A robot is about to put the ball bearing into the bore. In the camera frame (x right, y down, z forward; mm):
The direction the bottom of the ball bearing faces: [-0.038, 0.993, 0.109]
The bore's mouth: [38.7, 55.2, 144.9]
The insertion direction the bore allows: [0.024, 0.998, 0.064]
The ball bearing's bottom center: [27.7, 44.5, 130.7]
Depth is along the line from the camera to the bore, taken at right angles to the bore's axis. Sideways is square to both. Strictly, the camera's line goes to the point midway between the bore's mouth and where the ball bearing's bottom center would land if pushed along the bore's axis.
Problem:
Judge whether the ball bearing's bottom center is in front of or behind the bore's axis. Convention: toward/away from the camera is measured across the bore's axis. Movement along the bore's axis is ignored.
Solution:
In front

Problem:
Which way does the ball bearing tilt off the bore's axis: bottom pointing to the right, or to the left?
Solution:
Left

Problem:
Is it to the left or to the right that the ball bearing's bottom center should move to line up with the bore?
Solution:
Right

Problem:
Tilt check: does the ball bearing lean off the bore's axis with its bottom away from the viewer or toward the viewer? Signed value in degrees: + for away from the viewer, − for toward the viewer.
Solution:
+2
